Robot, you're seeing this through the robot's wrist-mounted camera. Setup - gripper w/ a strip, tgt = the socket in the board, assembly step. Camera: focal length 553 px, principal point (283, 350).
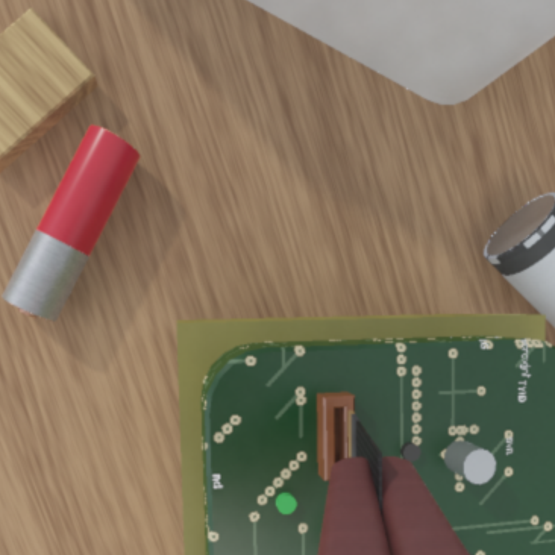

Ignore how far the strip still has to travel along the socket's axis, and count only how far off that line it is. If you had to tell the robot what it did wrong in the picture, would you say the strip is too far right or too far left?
I'd say it's too far right.
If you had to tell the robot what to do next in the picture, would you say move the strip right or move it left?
I'd say move it left.
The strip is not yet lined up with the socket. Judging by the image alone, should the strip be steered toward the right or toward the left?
Toward the left
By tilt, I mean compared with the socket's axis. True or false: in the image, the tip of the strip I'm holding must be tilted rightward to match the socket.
False
